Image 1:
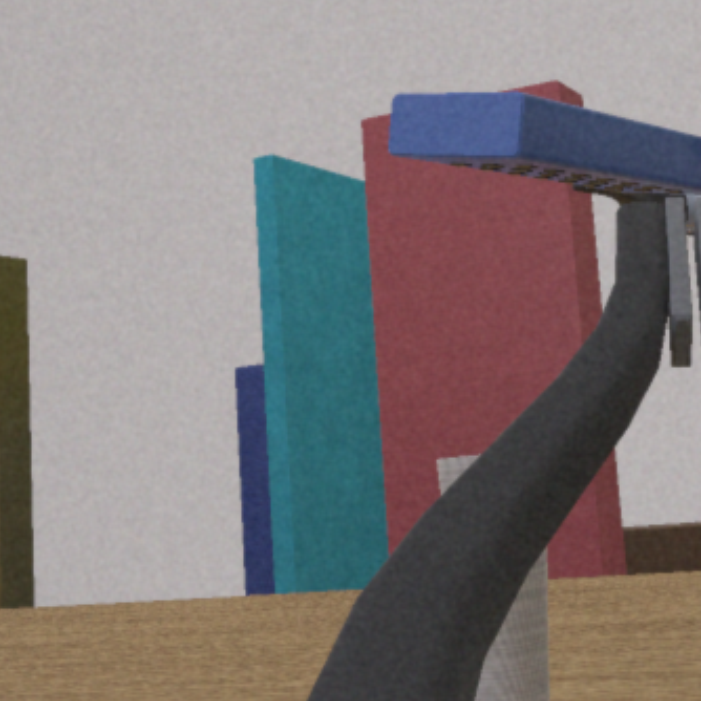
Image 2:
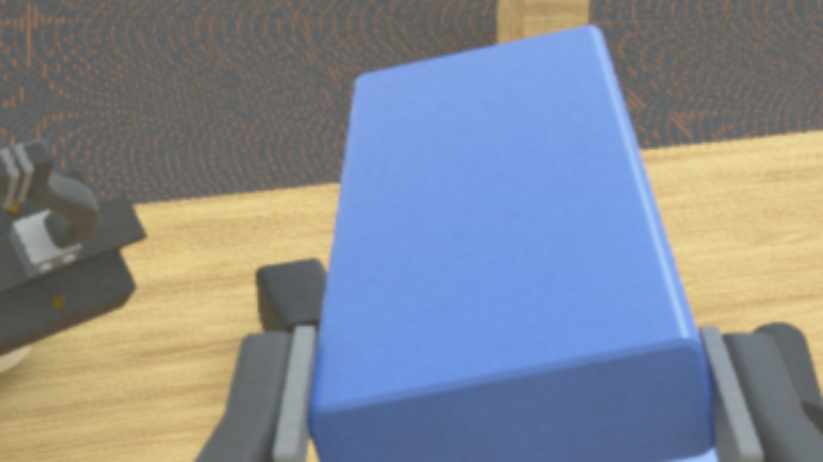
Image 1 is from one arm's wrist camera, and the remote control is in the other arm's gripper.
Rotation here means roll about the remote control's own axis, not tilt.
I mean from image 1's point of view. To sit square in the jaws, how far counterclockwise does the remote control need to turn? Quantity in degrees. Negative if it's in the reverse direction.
13
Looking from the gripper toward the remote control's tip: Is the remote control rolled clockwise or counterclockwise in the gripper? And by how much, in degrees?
counterclockwise, 13°
